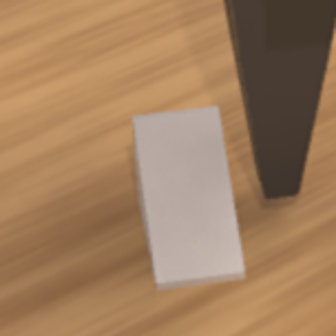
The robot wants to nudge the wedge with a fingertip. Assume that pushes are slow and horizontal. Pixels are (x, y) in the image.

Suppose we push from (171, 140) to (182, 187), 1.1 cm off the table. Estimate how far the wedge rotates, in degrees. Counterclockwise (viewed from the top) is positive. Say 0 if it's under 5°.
0
